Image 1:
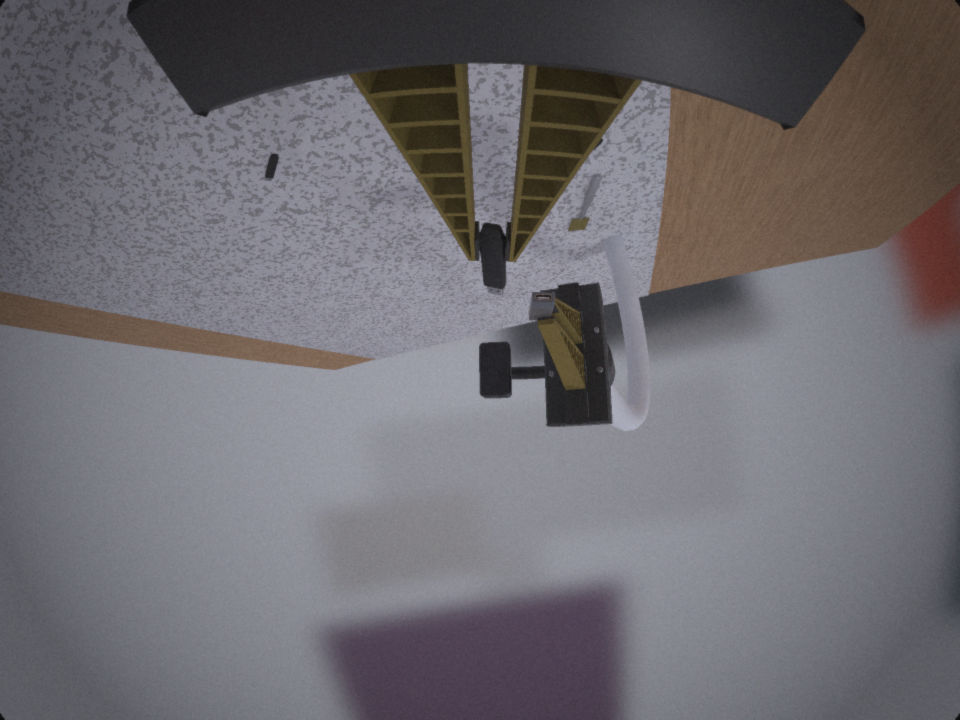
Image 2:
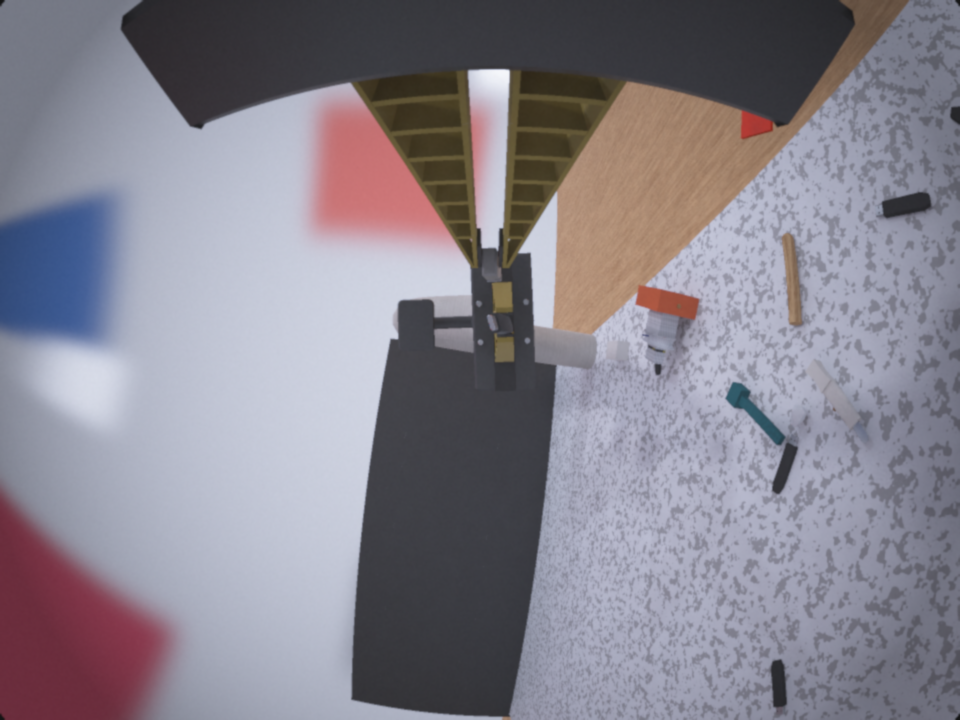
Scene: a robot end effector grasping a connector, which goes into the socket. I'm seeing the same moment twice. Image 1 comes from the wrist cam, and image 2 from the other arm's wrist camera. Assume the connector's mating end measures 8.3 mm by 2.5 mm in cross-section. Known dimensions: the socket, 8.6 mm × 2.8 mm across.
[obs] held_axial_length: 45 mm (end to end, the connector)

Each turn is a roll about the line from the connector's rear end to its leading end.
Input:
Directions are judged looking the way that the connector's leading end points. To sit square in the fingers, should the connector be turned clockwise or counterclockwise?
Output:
Counterclockwise
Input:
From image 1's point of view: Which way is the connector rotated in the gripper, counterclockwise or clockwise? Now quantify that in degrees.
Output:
Clockwise, 15.0 degrees
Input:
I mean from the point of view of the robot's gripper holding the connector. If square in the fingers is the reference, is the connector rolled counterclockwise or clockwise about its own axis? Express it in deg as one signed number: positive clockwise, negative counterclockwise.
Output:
15.0
